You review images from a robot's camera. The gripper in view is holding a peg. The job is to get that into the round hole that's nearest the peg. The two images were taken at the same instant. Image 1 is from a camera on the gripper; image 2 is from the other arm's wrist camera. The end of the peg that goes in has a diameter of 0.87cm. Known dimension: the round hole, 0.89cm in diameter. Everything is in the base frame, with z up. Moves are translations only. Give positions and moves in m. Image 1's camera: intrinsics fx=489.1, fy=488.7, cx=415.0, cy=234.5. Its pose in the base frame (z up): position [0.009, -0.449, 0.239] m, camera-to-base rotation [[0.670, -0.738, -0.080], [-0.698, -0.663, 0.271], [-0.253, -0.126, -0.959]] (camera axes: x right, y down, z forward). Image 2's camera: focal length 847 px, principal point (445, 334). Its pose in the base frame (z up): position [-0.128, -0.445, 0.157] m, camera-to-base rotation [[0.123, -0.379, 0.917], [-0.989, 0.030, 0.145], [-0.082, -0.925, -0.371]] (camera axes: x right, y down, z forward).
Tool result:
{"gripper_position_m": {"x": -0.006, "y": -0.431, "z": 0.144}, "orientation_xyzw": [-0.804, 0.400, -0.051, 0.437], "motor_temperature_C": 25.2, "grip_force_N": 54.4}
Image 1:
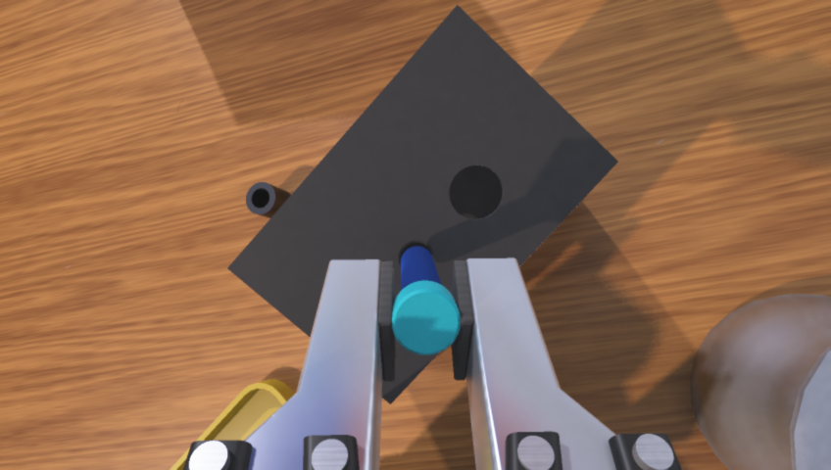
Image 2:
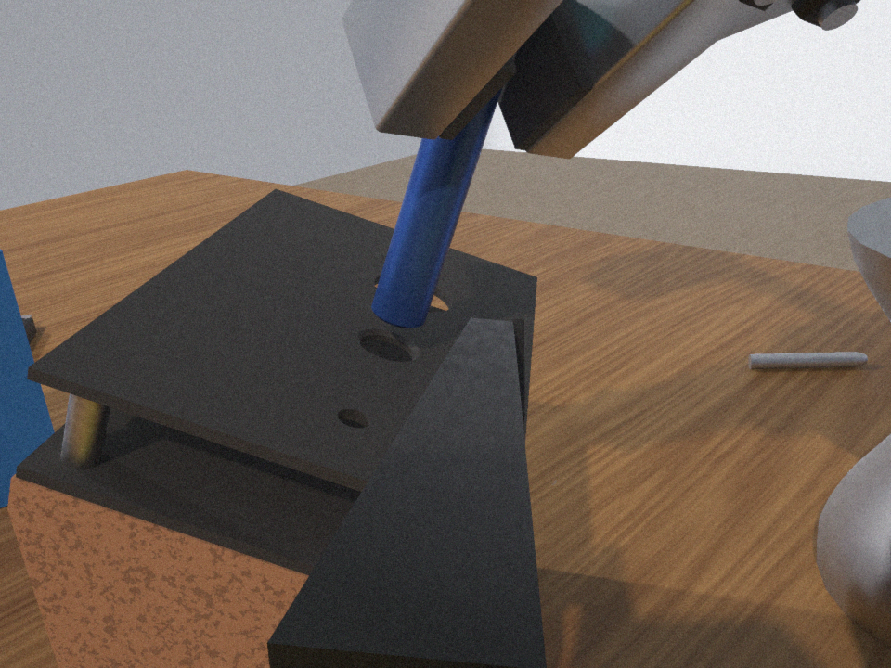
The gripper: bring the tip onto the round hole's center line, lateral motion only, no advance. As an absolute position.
{"x": -0.006, "y": -0.431, "z": 0.144}
